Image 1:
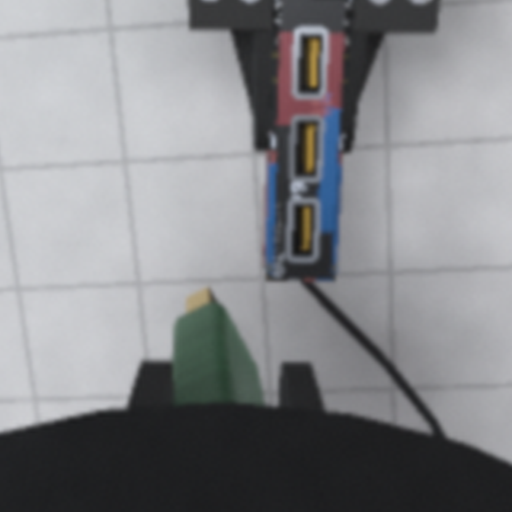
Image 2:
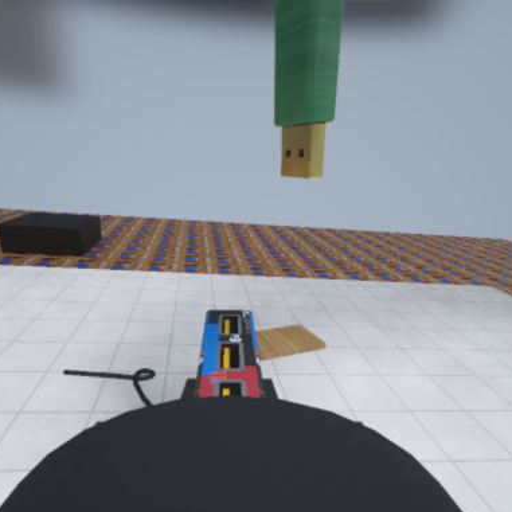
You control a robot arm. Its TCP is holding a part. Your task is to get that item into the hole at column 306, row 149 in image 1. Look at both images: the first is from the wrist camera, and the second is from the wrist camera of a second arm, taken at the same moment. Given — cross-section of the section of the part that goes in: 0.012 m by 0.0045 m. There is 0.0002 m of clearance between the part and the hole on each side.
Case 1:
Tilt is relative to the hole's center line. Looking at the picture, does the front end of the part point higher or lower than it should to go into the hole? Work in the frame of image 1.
lower
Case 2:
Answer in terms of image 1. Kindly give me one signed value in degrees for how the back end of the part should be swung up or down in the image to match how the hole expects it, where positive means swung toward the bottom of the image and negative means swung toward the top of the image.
+2.0°
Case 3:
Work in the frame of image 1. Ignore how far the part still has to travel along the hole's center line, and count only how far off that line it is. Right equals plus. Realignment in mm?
19.0 mm
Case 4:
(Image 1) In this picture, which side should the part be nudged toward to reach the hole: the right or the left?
It should be nudged toward the right.
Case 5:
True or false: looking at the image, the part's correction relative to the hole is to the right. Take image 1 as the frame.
True
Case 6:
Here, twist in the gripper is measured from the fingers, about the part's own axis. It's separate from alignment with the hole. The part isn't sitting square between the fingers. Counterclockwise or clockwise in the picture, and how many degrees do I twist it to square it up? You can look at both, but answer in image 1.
Clockwise, 27.5°
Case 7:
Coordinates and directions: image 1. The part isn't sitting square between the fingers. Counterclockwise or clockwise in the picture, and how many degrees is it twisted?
Counterclockwise, 27.5°
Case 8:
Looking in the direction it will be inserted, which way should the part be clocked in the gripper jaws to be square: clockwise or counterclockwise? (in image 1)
Clockwise
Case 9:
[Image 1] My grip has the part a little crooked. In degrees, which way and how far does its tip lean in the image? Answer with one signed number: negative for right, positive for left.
3.2°
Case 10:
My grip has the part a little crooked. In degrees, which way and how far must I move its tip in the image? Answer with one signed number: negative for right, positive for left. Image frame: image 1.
-3.2°
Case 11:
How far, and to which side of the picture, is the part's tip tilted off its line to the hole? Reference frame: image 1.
3.2° to the left
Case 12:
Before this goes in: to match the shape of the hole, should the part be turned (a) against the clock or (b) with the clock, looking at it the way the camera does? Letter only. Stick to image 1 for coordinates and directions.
b
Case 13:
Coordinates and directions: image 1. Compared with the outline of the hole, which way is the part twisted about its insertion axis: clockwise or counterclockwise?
It's twisted counterclockwise.
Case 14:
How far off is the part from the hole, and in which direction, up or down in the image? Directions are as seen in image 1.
21.8 mm down
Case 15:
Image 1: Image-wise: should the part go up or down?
Up
